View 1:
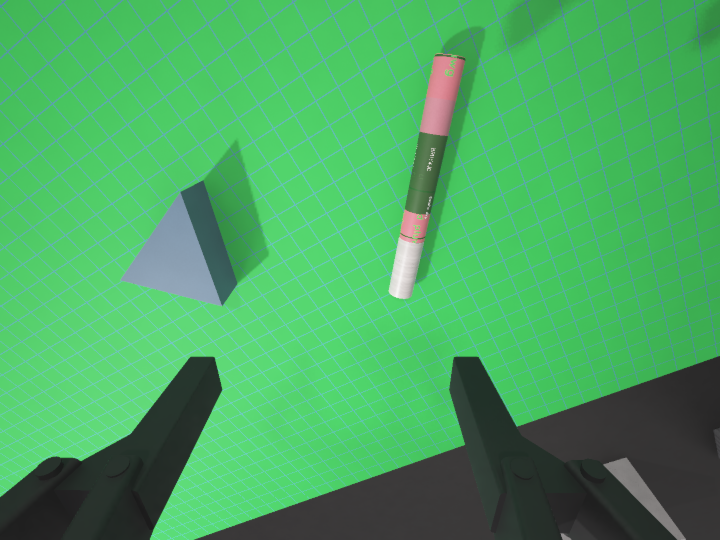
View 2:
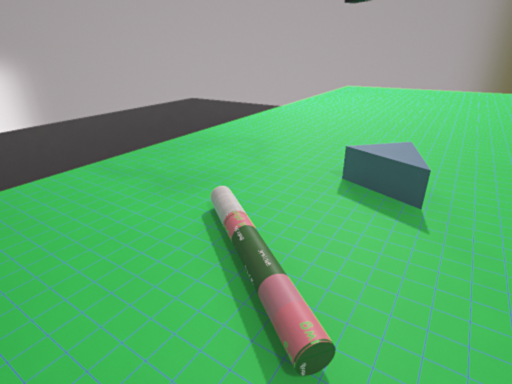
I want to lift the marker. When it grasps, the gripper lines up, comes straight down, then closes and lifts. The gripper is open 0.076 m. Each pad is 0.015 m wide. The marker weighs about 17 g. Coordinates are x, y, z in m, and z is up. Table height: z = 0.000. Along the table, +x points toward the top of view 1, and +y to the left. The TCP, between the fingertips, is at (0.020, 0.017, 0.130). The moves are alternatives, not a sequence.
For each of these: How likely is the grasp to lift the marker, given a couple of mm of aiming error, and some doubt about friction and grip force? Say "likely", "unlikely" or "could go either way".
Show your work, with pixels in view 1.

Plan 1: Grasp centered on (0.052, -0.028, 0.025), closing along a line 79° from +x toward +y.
Open fingertips: (361, 182) and (495, 208)
Their height above the table: 0.025 m
Way in: clear.
Between the pads: nothing. They close 0.009 m short of it.
Answer: unlikely

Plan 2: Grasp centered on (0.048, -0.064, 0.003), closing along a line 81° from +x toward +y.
Open fingertips: (419, 183) and (539, 203)
Their height above the table: 0.003 m
Way in: a finger hits the marker at (425, 176).
Answer: unlikely

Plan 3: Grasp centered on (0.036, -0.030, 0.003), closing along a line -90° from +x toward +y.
Open fingertips: (363, 213) and (484, 212)
Their height above the table: 0.003 m
Way in: clear.
The fingers overlap it by 0.013 m from their tips.
Width at the pads: 0.016 m
Once gripped, the pads press on it head-on.
Weight: about 17 g
Center of mass: (421, 192), 0.015 m horizontally from the middle of where it's gripped
The pads can hold that.
Answer: likely
